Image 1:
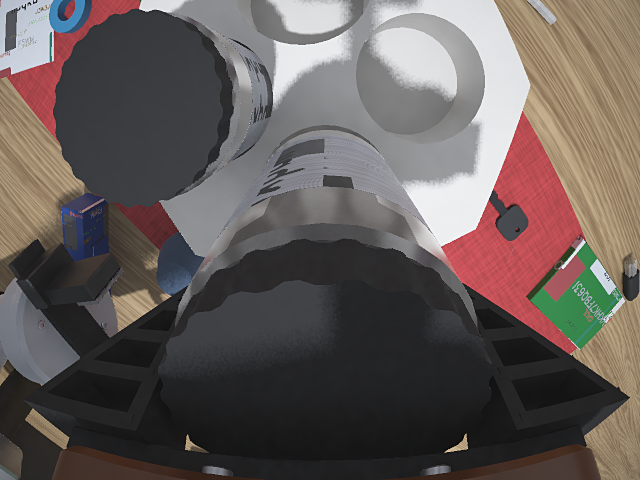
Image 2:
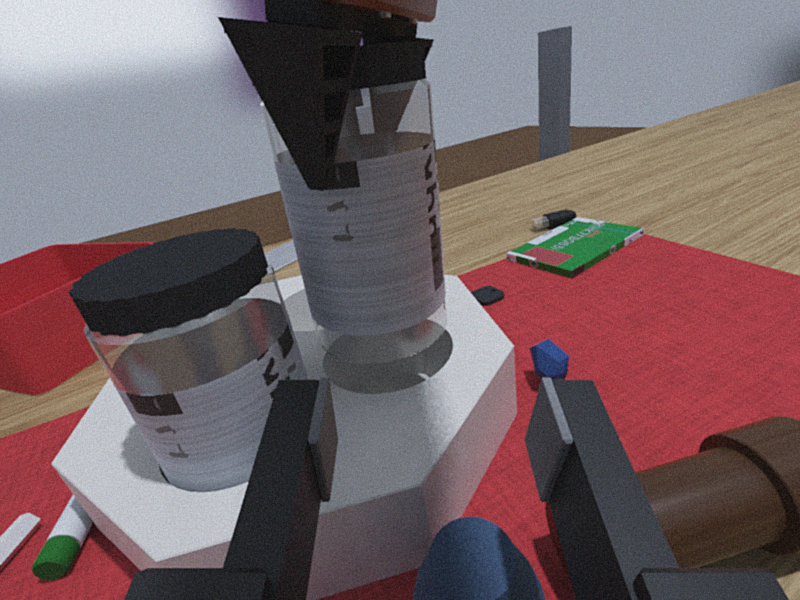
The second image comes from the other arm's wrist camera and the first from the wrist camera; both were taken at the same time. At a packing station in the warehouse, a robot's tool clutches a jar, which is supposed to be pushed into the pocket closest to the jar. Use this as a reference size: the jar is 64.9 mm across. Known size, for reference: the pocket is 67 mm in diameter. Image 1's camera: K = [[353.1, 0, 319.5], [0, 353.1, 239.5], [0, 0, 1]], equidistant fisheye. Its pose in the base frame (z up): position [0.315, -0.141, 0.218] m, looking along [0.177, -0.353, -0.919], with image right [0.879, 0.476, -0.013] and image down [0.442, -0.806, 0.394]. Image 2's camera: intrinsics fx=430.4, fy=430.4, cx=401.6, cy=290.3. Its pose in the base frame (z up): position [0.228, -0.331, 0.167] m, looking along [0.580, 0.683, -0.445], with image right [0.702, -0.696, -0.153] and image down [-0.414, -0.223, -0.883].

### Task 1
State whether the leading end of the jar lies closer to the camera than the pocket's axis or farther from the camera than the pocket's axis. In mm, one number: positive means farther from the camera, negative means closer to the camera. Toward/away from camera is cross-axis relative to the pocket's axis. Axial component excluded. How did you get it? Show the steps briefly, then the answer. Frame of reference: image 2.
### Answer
Image 2: leading end at [382, 325], pocket at [387, 349]
Image 1: leading end at [326, 197], pocket at [325, 190]
Let g be the gap along the axis, d the offset away from image 2's camera, and s the offset to the right in image 2
s ≈ -0.2 mm
In image 2 it looks 12.3 mm out along the axis: 0.83 g + 0.55 d = 12.3
In image 1 it looks 0.5 mm across the axis (right is positive): 0.91 d + 0.41 s = 0.5
Solving: g = 14.4 mm, d = 0.6 mm
Answer: 0.6
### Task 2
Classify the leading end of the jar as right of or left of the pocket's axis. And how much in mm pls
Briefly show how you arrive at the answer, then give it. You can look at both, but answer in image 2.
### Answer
Leading end at [382, 325], pocket at [387, 349]
Gap along the axis ≈ 14.4 mm
Pushed straight in, it lands at [387, 349]
Its miss has a component of 0.4 px left
Scale that way ≈ 1.96 px/mm
Offset = 0.4 / 1.96 = 0.2 mm
Answer: left, 0.2 mm
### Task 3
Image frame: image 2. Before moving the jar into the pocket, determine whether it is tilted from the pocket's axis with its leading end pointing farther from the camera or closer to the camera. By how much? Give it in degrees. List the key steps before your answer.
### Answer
Leading end at [382, 325]
50 mm back along its center line: [367, 230]
If it were straight, that would be at [362, 230]
The difference has a component of 0.9 px closer to the camera
At about 0.69 px/mm, that's 0.9 / 0.69 = 1.3 mm
Its back end leans asin(1.3 / 50) = 1° that way, so its leading end points farther from the camera
Answer: farther, 1°
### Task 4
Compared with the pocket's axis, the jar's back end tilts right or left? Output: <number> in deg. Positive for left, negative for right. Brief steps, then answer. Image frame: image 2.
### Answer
Leading end at [382, 325]
50 mm back along its center line: [367, 230]
If it were straight, that would be at [362, 230]
The difference has a component of 4.8 px right
At about 2.25 px/mm, that's 4.8 / 2.25 = 2.1 mm
Its back end leans asin(2.1 / 50) = 2° that way, so its leading end points left
Answer: -2
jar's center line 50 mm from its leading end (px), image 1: [326, 245]
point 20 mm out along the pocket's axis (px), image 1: [325, 202]
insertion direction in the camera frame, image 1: [0.01, -0.39, 0.92]
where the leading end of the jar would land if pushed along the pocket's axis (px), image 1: [326, 189]
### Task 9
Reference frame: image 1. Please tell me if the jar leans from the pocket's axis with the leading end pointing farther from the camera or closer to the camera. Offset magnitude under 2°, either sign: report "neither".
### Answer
closer
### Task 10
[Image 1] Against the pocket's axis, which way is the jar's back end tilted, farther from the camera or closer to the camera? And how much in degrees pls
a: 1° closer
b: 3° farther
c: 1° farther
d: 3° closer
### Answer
b
